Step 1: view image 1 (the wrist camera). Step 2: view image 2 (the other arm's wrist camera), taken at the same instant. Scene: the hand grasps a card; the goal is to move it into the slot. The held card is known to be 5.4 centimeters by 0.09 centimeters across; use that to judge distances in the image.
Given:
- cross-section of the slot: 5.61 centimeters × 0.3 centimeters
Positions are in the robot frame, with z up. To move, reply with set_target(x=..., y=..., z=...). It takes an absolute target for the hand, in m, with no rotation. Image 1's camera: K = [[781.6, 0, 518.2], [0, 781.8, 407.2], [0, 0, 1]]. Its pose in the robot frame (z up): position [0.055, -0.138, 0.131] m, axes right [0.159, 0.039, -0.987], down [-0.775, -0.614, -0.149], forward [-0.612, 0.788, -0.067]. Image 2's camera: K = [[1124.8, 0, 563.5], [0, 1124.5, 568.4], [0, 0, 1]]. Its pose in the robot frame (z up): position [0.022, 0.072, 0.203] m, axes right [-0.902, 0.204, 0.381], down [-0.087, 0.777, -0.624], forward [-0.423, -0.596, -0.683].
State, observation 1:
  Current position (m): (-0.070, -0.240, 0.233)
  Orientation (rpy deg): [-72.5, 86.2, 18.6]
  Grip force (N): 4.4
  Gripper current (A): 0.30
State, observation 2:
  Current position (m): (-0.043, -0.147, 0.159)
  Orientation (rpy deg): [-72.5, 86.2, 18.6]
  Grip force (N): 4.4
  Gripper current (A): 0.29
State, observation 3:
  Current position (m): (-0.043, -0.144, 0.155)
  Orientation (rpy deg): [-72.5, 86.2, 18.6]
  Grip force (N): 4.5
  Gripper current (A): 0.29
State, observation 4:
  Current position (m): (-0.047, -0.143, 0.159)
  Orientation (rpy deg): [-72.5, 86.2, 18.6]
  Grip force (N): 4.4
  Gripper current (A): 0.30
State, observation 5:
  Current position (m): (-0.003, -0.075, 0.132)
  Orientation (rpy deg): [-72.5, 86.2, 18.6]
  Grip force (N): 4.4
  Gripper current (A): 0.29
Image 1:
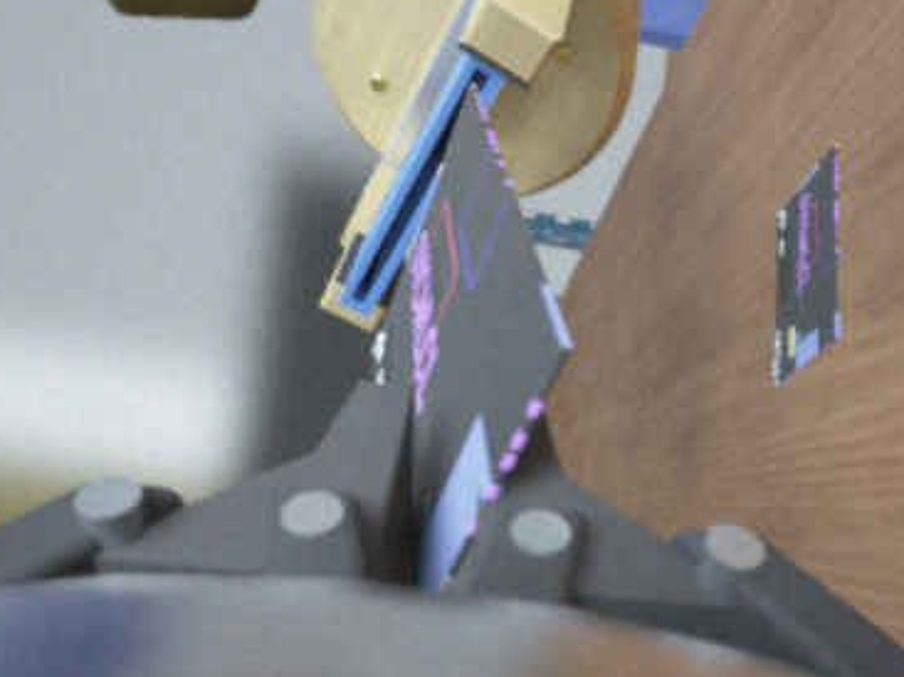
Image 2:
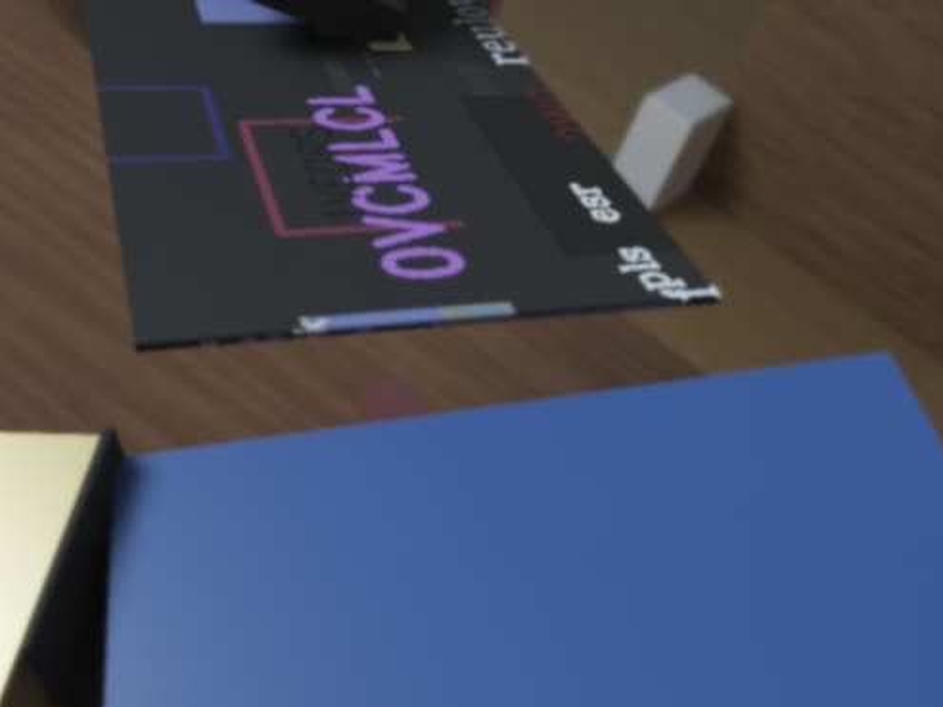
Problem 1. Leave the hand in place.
set_target(x=-0.003, y=-0.075, z=0.132)
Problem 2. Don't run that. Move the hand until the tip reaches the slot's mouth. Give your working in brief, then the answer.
Now at (-0.003, -0.075, 0.132)
Move by (-0.002, 0.017, 0.003)
x: -0.003 - 0.002 = -0.005
y: -0.075 + 0.017 = -0.058
z: 0.132 + 0.003 = 0.135
Answer: set_target(x=-0.005, y=-0.058, z=0.135)
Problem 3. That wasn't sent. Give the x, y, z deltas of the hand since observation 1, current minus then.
(0.067, 0.165, -0.101)
